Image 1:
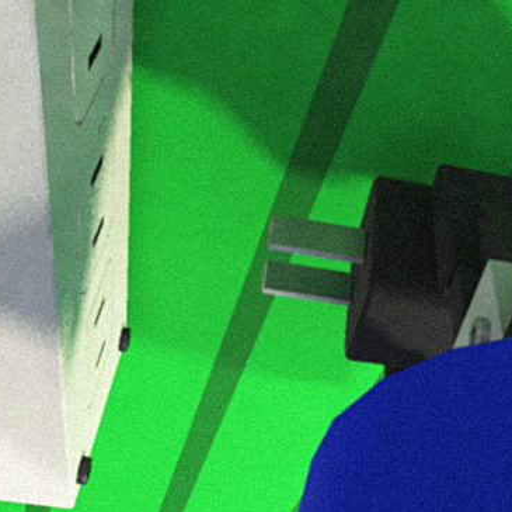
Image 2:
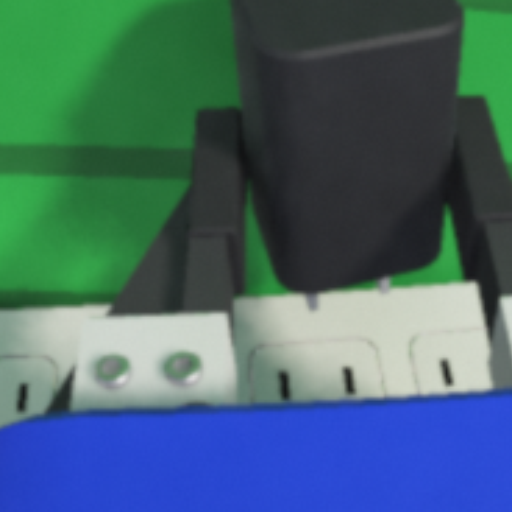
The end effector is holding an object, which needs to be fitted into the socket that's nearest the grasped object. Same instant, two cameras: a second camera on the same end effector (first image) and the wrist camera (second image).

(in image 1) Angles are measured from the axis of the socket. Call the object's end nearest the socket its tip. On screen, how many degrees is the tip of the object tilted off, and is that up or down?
2°, down
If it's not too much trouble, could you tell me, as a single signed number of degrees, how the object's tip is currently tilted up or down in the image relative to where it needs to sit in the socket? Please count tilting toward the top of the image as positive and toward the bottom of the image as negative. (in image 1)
-2°
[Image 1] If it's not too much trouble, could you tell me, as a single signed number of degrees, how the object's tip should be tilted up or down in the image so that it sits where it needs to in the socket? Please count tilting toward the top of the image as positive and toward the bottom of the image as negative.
+2°
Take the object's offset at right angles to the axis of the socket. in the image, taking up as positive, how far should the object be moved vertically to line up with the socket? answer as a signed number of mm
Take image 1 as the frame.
+2.8 mm
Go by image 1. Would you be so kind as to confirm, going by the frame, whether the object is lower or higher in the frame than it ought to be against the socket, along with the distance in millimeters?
Lower, 2.8 mm
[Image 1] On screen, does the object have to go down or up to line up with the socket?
Up
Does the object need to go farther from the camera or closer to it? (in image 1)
Closer to the camera, by 3.0 mm.
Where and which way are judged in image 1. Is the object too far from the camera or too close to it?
Too far from the camera, by 3.0 mm.
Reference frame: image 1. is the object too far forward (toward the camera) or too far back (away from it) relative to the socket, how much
too far back, 3.0 mm
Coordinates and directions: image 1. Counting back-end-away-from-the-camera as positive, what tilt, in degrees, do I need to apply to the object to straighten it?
2 degrees
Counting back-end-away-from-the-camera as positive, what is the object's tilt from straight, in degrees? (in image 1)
-2 degrees
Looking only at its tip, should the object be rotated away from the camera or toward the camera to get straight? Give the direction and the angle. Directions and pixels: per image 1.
Toward the camera, 2°
